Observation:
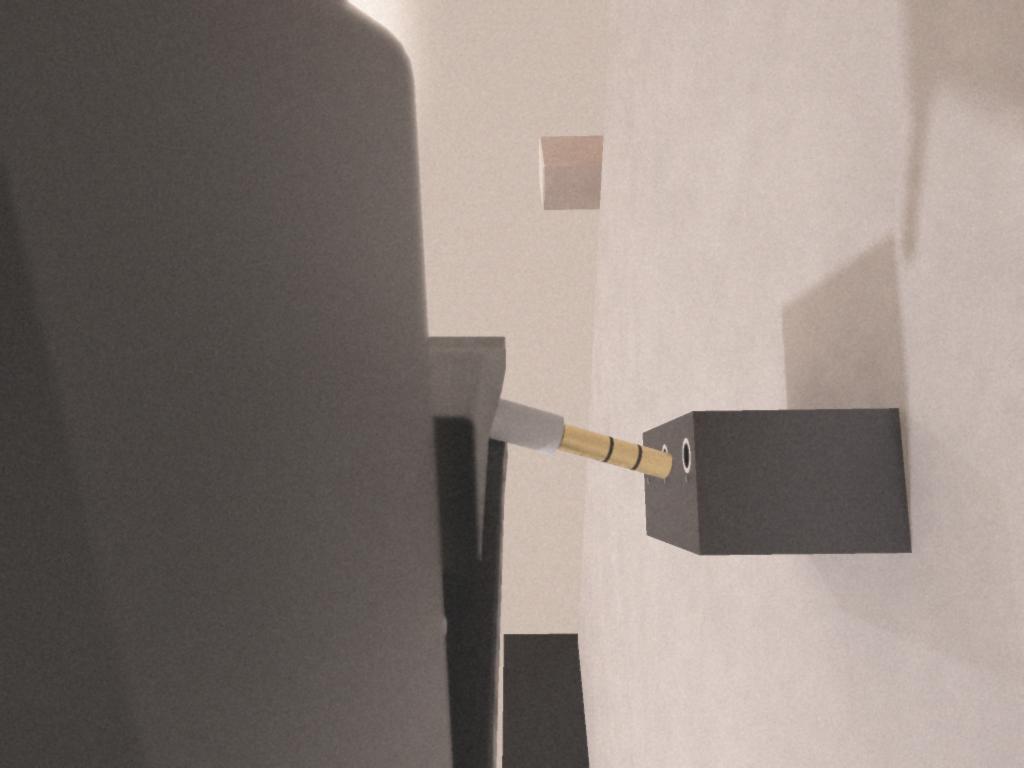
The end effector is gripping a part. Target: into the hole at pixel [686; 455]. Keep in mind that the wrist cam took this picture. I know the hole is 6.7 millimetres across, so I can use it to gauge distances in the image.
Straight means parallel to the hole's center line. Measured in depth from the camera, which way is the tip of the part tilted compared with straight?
Away from the camera
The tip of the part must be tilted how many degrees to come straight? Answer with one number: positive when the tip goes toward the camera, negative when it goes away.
+15.1°
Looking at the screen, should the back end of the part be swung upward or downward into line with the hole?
downward
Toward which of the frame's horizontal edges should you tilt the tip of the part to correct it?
Toward the top edge
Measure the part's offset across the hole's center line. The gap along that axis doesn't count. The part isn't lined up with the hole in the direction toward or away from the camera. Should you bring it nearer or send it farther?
Farther
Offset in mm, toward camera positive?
13.4 mm
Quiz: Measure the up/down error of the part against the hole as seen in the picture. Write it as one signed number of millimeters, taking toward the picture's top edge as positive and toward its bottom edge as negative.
-2.8 mm
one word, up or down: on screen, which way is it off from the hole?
down
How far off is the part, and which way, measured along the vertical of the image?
2.8 mm toward the bottom
